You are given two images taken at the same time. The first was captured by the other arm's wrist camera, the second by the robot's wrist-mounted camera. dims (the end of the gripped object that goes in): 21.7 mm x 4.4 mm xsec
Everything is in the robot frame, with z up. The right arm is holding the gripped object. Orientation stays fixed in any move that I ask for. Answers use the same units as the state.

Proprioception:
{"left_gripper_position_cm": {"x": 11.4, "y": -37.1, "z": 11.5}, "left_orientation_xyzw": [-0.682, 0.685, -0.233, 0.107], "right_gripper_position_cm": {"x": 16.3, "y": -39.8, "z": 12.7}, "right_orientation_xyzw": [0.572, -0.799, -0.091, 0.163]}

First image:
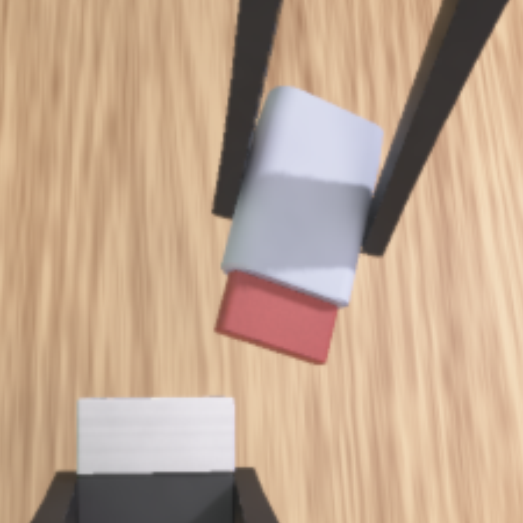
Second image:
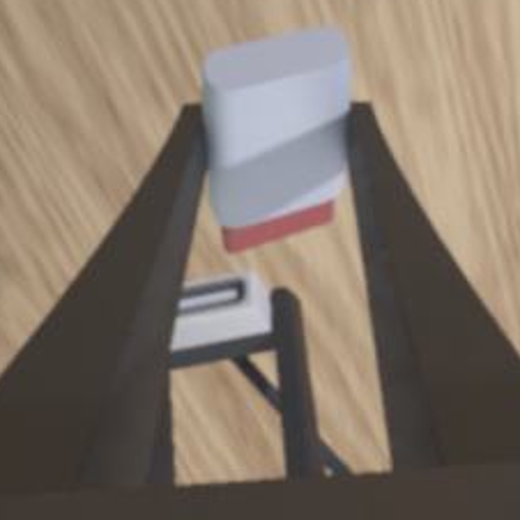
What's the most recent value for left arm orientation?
[-0.682, 0.685, -0.233, 0.107]
